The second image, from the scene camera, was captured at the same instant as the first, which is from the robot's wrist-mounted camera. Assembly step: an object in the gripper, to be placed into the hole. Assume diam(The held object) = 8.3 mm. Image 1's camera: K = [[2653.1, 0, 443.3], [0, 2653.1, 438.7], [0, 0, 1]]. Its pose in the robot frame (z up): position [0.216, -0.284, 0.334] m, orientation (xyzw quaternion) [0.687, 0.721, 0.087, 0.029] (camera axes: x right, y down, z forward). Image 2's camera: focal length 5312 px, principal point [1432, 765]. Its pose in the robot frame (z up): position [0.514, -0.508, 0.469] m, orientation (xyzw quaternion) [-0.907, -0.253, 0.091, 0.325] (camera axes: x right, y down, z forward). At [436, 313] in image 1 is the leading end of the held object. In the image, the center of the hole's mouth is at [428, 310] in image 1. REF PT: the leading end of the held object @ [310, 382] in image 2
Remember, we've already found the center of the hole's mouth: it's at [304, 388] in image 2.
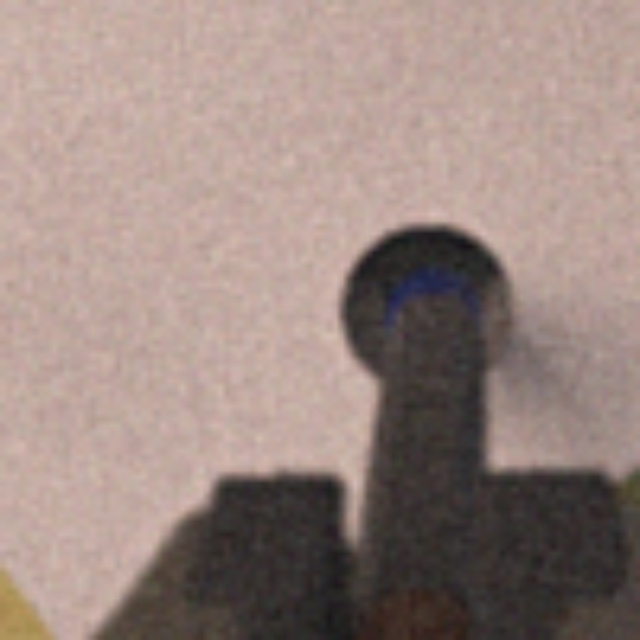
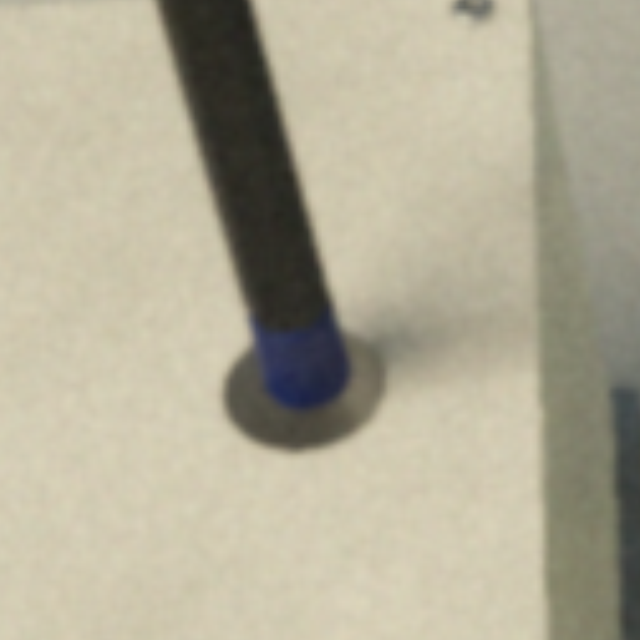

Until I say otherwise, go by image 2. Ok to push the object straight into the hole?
Yes. It's lined up and straight, so push it straight in.
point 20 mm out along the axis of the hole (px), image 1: [426, 353]
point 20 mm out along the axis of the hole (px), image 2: [268, 253]
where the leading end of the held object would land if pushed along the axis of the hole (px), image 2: [310, 383]
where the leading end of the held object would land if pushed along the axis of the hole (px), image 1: [436, 313]
